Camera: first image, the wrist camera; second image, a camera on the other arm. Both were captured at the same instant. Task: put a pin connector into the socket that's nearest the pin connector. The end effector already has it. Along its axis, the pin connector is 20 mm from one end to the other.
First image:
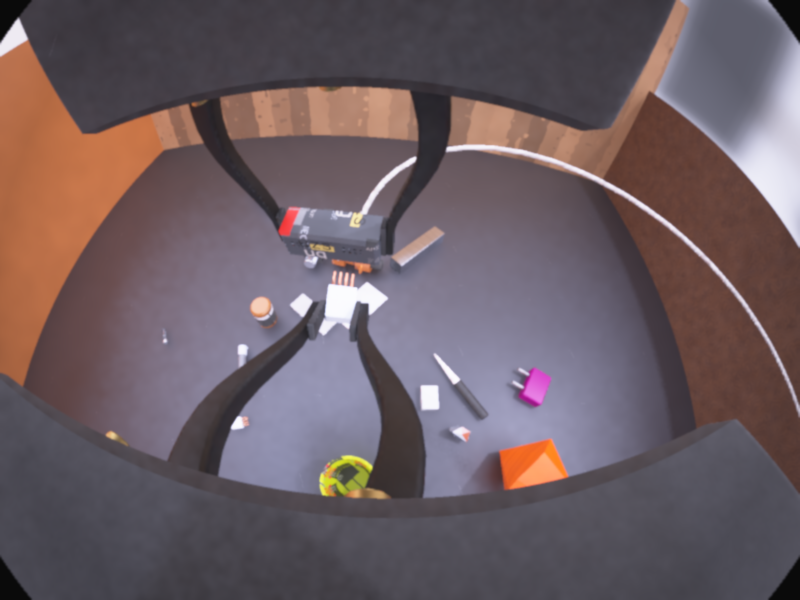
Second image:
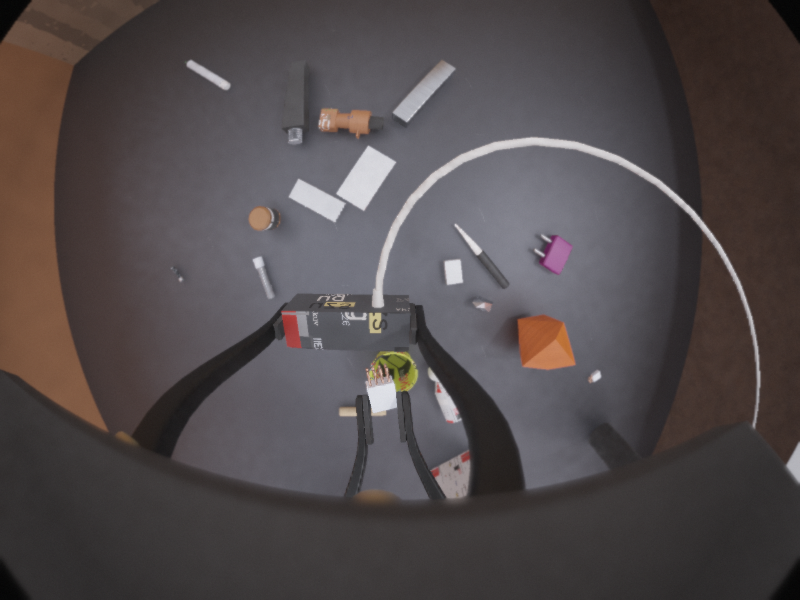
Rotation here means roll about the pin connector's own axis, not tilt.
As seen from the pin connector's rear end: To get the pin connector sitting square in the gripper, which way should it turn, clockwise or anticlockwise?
Anticlockwise
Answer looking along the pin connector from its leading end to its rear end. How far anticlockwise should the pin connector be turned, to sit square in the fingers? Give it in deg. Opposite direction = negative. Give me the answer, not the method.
-14
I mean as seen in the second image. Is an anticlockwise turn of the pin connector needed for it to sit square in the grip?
No
